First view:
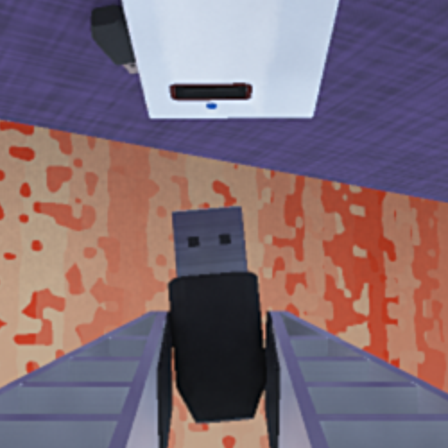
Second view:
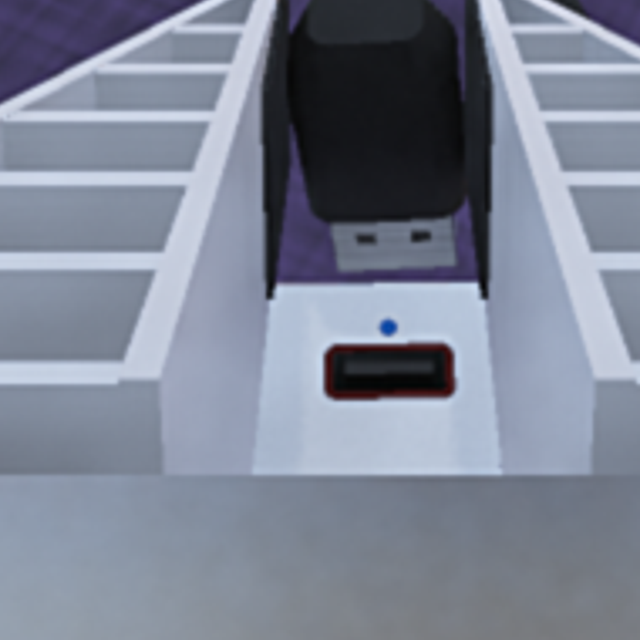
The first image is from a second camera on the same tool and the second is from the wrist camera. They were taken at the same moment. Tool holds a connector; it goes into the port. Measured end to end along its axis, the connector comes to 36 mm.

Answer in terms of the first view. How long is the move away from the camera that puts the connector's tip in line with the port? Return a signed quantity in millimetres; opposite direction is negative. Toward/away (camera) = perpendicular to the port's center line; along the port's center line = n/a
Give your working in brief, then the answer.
The first view: tip at (206, 211), port at (210, 91)
The second view: tip at (397, 250), port at (389, 371)
Let g be the gap along the axis, d the offset away from the first view's camera, and s the offset to the right in the first view
s ≈ -0.7 mm
In the first view it looks 19.9 mm out along the axis: 0.9 g + 0.43 d = 19.9
In the second view it looks 11.7 mm out along the axis: 0.49 g + 0.87 d = 11.7
Solving: g = 21.5 mm, d = 1.4 mm
Answer: -1.4

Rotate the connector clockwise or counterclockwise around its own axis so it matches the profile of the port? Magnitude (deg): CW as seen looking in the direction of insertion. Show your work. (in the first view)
Across its tip, its midline runs from (171, 214) to (241, 209)
Matched to the port, that would run from (171, 215) to (241, 208)
So it's rolled about 1° clockwise
Answer: 1° counterclockwise

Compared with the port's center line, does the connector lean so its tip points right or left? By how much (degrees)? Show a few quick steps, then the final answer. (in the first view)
Tip at (206, 211)
30 mm back along its center line: (221, 386)
If it were straight, that would be at (206, 386)
The difference has a component of 15.6 px right
At about 6.06 px/mm, that's 15.6 / 6.06 = 2.6 mm
Its tail end leans asin(2.6 / 30) = 5° that way, so its tip points left
Answer: 5° left
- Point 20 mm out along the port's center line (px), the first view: (210, 201)
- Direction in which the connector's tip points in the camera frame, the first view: [-0.09, -0.98, 0.18]
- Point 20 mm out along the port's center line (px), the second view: (390, 270)
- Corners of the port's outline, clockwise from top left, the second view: (332, 351), (445, 349), (447, 390), (332, 392)
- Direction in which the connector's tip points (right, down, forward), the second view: [0.09, 0.68, 0.72]
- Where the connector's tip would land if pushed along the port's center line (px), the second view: (395, 359)
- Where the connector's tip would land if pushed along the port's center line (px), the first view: (206, 95)

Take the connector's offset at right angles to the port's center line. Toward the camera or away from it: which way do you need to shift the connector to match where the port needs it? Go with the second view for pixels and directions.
Toward

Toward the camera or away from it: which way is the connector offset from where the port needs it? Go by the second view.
Away
